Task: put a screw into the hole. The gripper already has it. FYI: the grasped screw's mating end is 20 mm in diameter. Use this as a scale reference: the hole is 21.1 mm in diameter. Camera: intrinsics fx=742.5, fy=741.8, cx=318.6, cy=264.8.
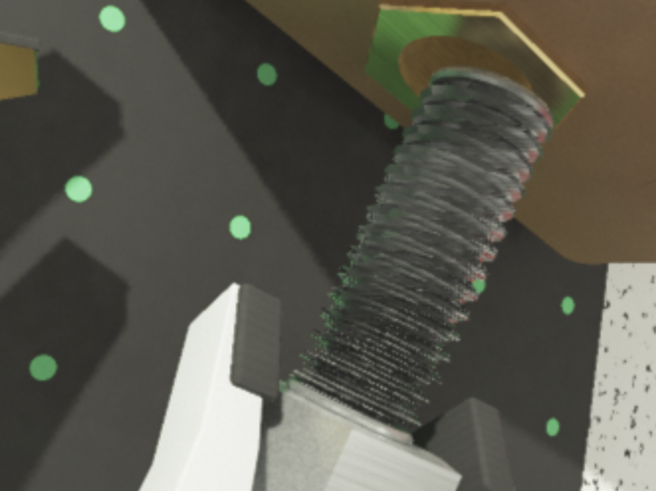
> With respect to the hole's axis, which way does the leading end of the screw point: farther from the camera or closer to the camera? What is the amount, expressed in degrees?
closer, 8 deg

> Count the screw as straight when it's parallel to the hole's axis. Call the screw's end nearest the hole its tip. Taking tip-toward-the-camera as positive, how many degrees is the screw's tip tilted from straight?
8 degrees

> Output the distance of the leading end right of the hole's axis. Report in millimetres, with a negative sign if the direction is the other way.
4.7

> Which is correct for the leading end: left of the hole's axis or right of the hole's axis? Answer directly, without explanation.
right
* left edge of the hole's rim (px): (399, 57)
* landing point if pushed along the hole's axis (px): (495, 92)
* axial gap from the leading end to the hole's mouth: 1.5 mm
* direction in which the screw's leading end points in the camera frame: [0.43, -0.90, 0.11]
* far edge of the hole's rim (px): (451, 116)

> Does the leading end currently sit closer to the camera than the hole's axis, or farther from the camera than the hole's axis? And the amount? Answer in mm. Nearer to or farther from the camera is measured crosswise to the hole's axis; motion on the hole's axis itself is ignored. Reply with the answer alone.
closer, 0.9 mm
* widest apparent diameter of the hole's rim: 142 px
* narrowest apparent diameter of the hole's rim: 78 px
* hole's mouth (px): (464, 83)
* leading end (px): (491, 100)

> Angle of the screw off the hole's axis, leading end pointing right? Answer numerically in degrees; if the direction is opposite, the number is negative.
1
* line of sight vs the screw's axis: 67 deg
